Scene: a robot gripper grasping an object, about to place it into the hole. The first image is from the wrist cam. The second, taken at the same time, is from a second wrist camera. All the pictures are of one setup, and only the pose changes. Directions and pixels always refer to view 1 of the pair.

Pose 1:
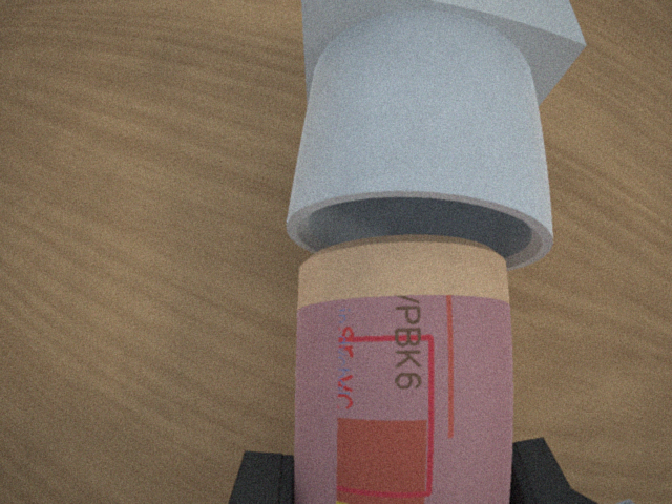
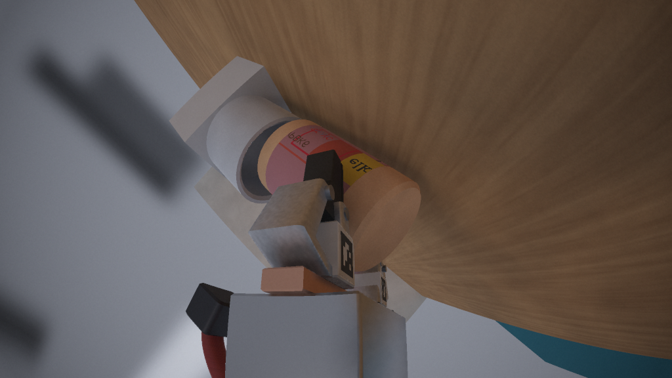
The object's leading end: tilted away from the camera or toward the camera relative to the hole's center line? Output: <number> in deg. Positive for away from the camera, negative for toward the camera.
+1

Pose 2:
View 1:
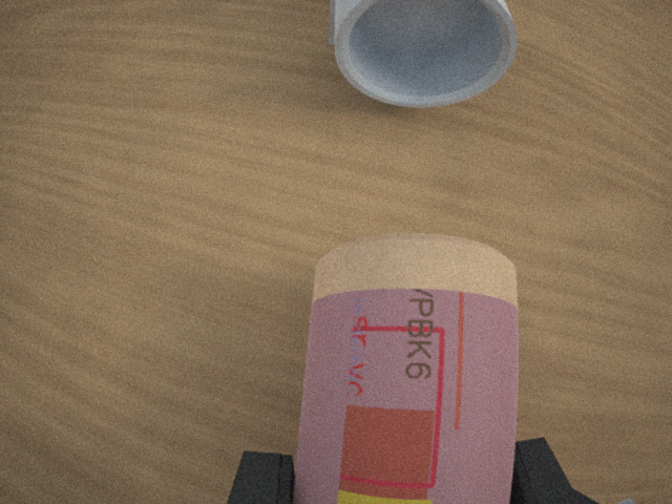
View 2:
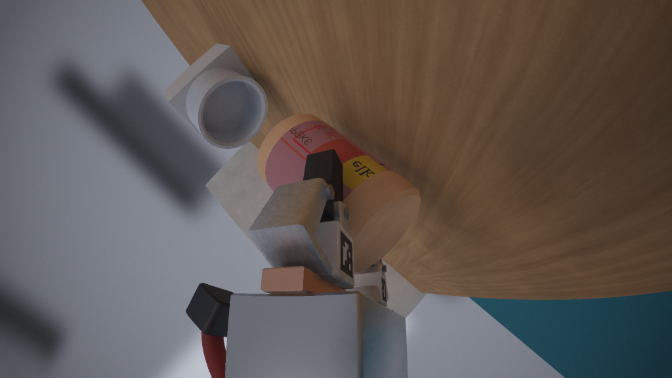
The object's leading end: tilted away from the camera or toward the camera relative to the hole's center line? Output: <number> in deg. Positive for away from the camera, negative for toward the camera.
+5

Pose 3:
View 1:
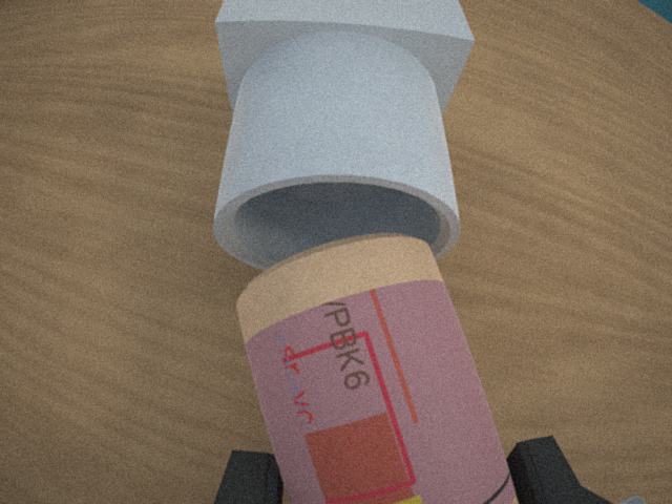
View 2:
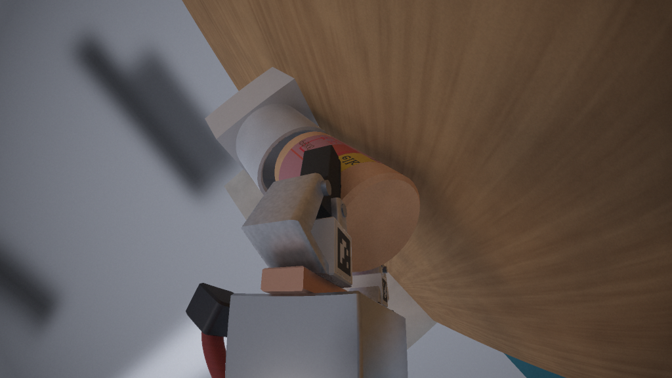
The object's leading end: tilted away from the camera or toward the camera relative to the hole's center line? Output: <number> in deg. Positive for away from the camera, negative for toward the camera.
0
